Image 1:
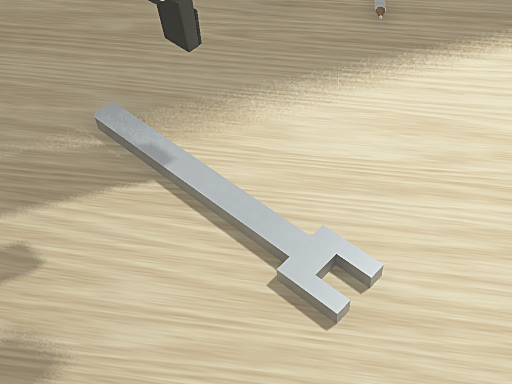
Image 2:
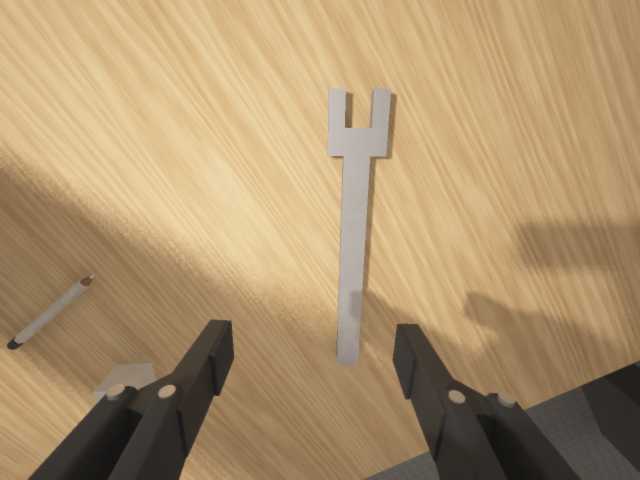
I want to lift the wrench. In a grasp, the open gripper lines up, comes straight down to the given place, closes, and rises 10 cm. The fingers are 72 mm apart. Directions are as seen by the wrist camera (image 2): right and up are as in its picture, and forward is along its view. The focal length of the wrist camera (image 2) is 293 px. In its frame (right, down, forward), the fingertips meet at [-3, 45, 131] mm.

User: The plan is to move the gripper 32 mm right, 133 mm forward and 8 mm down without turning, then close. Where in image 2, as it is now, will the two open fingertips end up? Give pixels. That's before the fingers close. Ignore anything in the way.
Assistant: [312, 298] and [392, 300]

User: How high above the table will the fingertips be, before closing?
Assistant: 20 mm

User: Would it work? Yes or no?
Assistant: No
